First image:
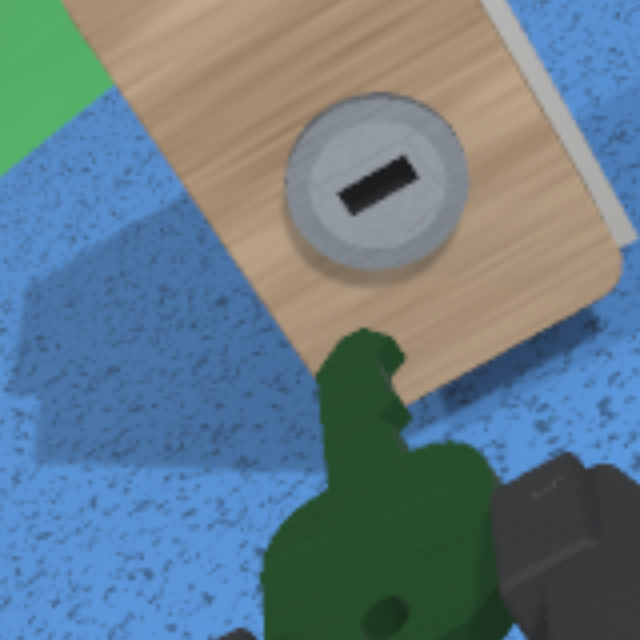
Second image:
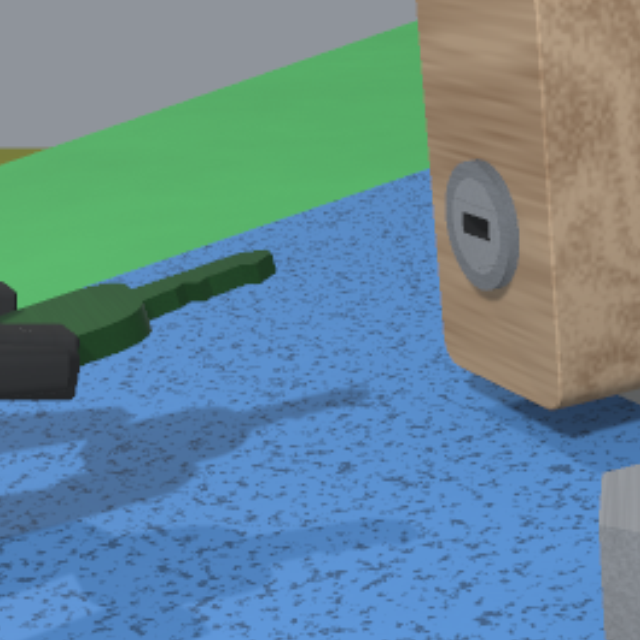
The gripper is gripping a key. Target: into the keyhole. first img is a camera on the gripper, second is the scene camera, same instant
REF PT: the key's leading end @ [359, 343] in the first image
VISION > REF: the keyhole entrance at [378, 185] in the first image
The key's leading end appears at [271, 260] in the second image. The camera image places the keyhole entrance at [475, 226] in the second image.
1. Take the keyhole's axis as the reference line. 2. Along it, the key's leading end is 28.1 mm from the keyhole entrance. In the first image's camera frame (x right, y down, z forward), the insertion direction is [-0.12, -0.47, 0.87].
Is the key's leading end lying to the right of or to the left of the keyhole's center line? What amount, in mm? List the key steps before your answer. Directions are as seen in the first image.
Tip at [359, 343], keyhole at [378, 185]
Gap along the axis ≈ 28.1 mm
Pushed straight in, it lands at [337, 219]
Its miss has a component of 47.2 px to the left
Scale that way ≈ 10.11 px/mm
Offset = 47.2 / 10.11 = 4.7 mm
=> 4.7 mm left
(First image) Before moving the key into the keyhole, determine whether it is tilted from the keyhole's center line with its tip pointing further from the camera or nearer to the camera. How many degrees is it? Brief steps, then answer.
Tip at [359, 343]
30 mm back along its center line: [392, 591]
If it were straight, that would be at [393, 525]
The difference has a component of 69.2 px further from the camera
At about 11.45 px/mm, that's 69.2 / 11.45 = 6.0 mm
Its tail end leans asin(6.0 / 30) = 12° that way, so its tip points nearer to the camera
=> 12° nearer
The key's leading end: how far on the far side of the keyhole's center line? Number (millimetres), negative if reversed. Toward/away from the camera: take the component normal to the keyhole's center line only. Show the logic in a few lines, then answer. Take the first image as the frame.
The first image: tip at [359, 343], keyhole at [378, 185]
The second image: tip at [271, 260], keyhole at [475, 226]
Let g be the gap along the axis, d the offset away from the first image's camera, and s the offset to the right in the first image
s ≈ -4.7 mm
In the first image it looks 12.8 mm out along the axis: 0.37 g + 0.93 d + 0.03 s = 12.8
In the second image it looks 27.5 mm out along the axis: 0.89 g + 0.25 d - 0.38 s = 27.5
Solving: g = 28.1 mm, d = 2.7 mm
=> 2.7
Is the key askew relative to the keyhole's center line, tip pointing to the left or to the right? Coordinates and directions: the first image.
right
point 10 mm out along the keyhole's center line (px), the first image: [387, 224]
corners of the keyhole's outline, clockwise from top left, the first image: [336, 192], [404, 153], [419, 178], [351, 217]
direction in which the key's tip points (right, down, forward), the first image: [-0.12, -0.64, 0.76]
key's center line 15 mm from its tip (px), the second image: [163, 297]
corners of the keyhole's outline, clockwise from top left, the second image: [461, 211], [488, 220], [490, 241], [463, 232]
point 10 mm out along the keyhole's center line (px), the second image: [411, 238]
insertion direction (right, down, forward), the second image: [0.83, -0.21, 0.51]
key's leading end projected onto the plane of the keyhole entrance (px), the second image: [458, 227]
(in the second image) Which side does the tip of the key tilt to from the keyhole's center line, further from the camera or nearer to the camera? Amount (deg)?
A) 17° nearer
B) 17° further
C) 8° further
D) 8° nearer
D
